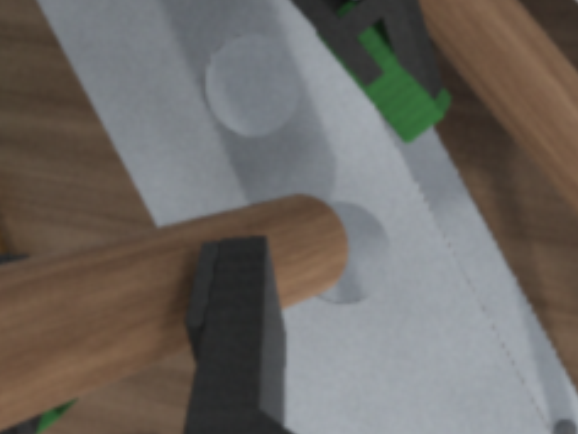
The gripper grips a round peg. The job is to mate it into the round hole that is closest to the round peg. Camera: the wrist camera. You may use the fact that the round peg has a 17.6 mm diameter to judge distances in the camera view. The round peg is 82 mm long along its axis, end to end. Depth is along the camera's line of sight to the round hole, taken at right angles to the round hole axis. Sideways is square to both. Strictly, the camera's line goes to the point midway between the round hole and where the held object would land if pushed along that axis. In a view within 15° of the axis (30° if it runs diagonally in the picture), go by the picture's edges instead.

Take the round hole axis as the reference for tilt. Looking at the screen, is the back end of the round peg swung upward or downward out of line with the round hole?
upward

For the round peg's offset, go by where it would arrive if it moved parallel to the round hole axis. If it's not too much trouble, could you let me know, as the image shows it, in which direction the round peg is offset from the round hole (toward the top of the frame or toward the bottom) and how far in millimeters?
Toward the top of the frame, 4.5 mm

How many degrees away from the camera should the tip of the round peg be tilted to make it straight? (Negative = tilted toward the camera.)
9°

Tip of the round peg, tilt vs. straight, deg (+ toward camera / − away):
9°

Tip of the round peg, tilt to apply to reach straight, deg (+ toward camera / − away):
-9°

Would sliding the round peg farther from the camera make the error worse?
Yes

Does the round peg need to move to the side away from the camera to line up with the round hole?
No

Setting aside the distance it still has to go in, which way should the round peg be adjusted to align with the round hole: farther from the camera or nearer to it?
Nearer
